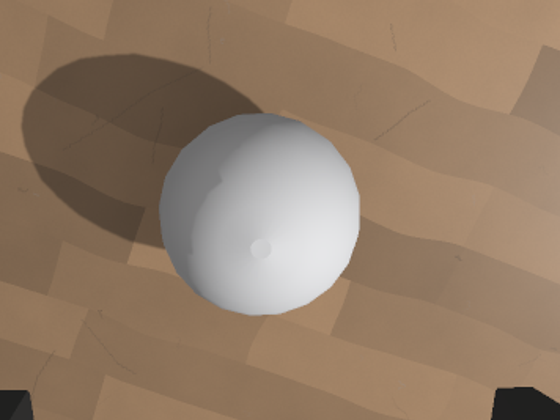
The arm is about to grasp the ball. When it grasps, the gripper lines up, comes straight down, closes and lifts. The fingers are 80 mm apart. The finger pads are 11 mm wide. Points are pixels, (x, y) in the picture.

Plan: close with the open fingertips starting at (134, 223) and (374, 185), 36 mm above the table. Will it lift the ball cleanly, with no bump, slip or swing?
Yes
